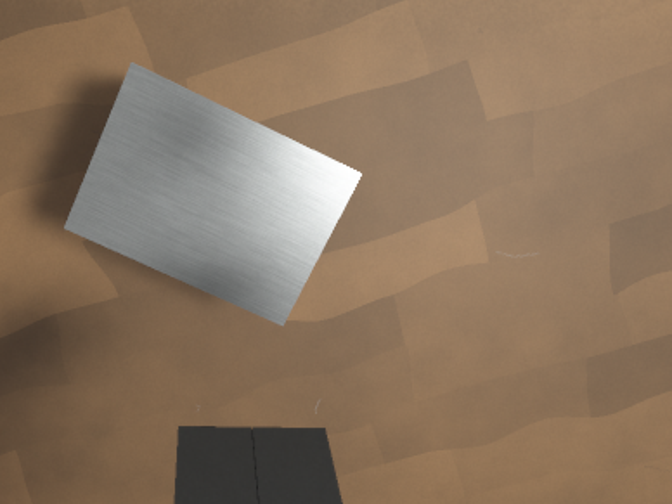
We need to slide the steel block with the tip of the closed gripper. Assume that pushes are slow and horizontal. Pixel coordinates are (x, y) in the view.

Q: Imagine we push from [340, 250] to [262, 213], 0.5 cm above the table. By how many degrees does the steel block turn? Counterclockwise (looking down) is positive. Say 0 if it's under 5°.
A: 0
